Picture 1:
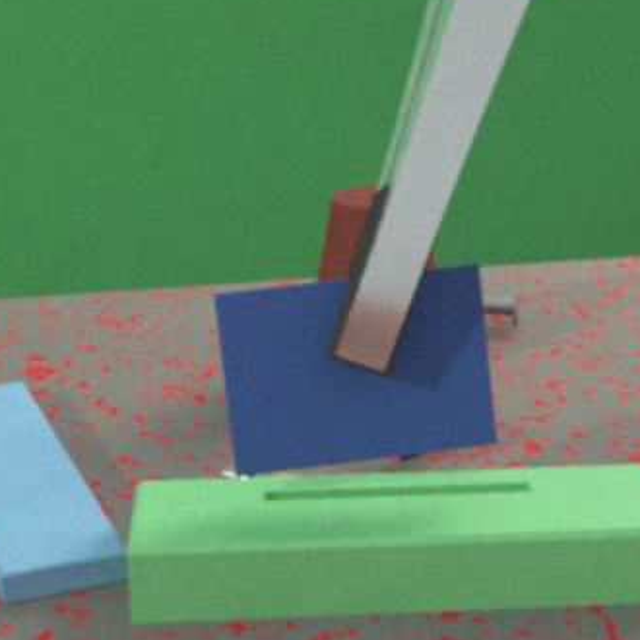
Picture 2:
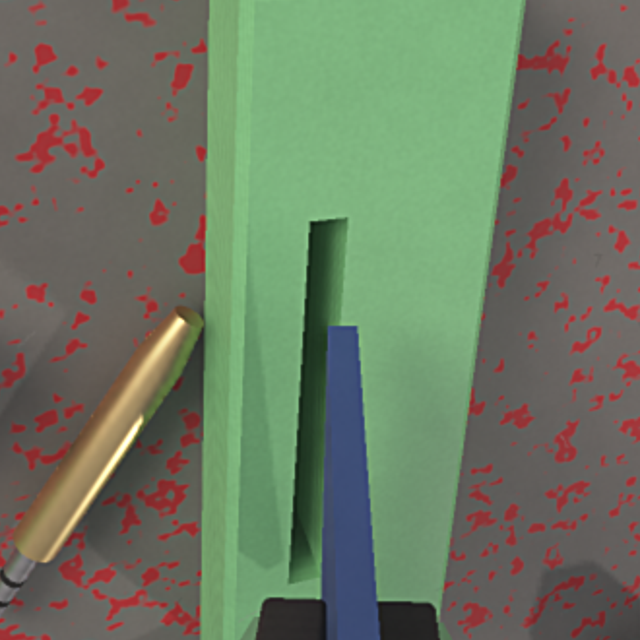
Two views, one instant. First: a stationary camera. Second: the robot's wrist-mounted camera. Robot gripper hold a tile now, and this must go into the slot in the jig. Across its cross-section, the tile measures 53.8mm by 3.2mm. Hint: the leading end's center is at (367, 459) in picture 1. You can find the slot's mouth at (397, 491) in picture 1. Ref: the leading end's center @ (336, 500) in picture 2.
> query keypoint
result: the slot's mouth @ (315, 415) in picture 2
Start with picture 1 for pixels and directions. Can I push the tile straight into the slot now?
Not yet. Tilt the tile's back end 6 deg to the right and 15 deg toward the viewer, pivoting on its leading end. Twist it 3 deg clockwise, as seen from its back end. Move the tile 6.4 mm to the right and 1.2 mm away from the viewer. Then guide it straight in.
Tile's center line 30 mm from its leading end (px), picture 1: (350, 313)
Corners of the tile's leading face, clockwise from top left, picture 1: (235, 475), (494, 442), (497, 444), (236, 477)
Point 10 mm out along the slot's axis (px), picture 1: (398, 447)
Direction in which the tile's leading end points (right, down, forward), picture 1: [0.11, 0.99, 0.11]
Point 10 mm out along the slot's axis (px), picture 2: (341, 473)
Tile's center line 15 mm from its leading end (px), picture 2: (340, 617)
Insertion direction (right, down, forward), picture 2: [-0.32, -0.39, 0.86]
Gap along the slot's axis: 7.7 mm
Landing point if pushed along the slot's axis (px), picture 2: (317, 455)
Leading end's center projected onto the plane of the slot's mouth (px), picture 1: (367, 493)
